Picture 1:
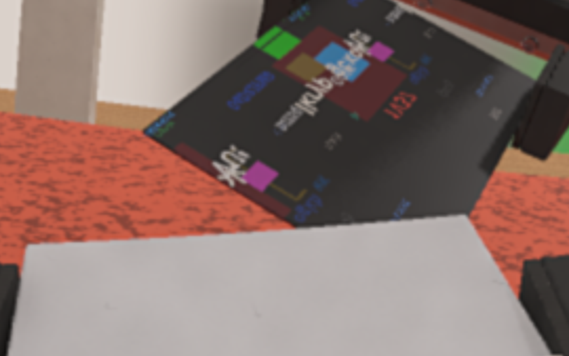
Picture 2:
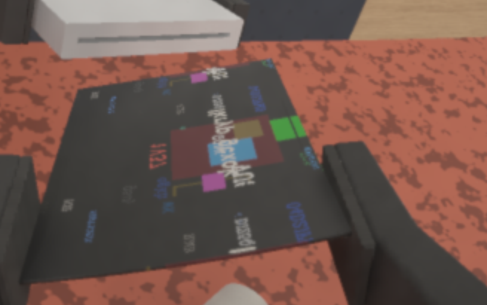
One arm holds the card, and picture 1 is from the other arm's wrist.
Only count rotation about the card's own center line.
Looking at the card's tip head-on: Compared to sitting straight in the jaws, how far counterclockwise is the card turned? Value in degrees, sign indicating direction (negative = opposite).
-8
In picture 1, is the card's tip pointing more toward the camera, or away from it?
toward
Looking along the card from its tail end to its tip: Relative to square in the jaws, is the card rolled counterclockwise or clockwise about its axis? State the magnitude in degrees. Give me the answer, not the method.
counterclockwise, 8°
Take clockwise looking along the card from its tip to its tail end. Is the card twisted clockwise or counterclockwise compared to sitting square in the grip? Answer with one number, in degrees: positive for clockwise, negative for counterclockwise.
8
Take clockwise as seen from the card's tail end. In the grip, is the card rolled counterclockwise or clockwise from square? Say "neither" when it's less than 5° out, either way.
counterclockwise
